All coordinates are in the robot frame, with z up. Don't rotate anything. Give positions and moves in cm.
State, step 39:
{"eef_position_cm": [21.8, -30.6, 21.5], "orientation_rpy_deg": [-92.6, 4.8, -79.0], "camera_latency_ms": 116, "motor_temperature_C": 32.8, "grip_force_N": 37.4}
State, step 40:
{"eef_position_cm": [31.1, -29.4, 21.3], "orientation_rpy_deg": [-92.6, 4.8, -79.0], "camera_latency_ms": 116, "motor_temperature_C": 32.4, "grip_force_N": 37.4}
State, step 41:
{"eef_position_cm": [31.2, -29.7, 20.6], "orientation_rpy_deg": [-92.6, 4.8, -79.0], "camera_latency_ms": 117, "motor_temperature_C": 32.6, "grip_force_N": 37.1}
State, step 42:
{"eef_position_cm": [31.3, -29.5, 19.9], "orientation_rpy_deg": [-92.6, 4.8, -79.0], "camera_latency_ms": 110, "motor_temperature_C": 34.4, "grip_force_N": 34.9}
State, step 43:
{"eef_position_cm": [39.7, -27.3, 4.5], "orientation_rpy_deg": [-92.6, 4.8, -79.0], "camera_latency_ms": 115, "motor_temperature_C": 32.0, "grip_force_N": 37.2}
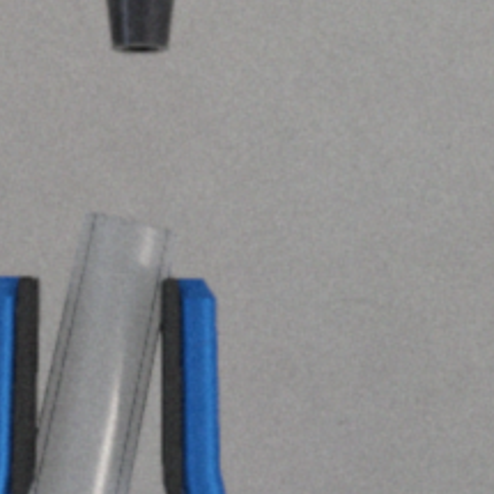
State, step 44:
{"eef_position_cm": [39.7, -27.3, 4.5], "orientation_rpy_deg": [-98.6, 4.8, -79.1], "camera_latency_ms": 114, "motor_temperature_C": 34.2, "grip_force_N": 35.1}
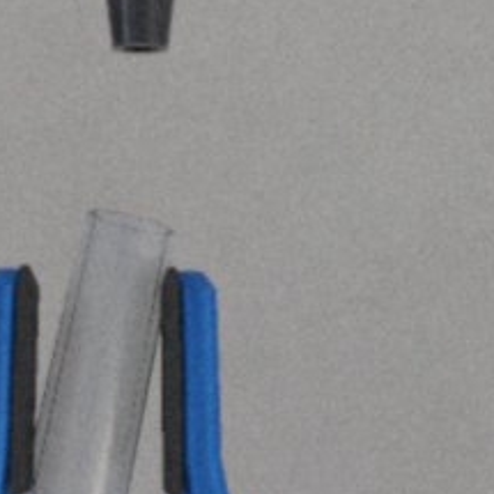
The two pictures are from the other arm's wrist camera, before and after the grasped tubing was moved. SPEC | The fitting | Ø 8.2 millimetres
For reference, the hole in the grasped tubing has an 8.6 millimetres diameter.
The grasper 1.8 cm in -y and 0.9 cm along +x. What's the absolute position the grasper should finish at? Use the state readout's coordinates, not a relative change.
[40.6, -29.1, 4.5]
